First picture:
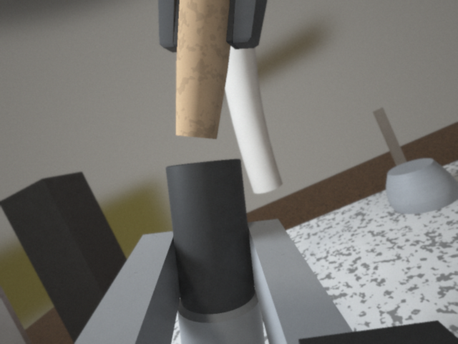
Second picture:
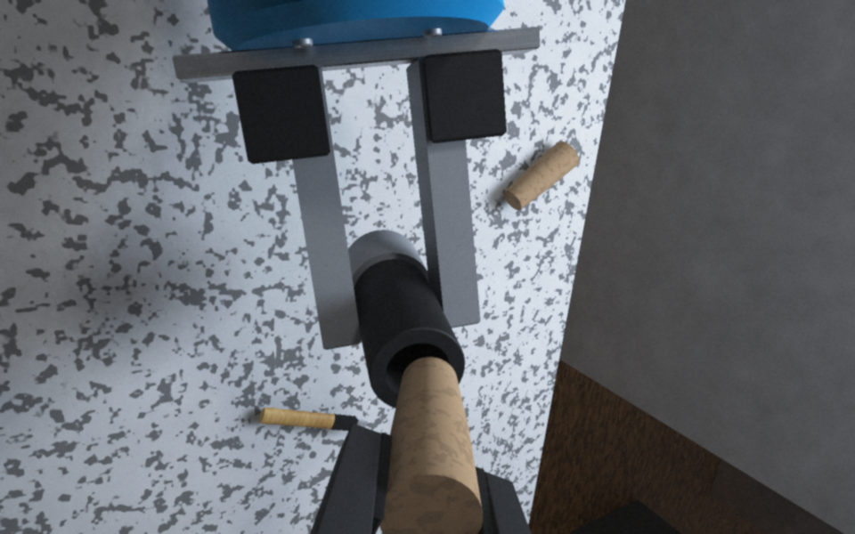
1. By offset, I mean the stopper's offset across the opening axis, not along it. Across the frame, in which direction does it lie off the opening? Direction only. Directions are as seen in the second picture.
right
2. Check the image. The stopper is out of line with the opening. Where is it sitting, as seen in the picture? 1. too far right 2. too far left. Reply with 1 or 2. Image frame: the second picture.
1
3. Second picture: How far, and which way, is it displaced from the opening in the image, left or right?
2 mm right
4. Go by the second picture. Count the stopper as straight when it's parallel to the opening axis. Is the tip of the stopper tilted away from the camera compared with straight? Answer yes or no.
yes
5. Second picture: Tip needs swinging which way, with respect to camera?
Toward the camera.
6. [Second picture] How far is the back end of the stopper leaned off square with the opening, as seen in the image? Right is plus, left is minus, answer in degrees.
-10°
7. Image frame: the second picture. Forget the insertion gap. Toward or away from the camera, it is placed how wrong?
Too much toward the camera
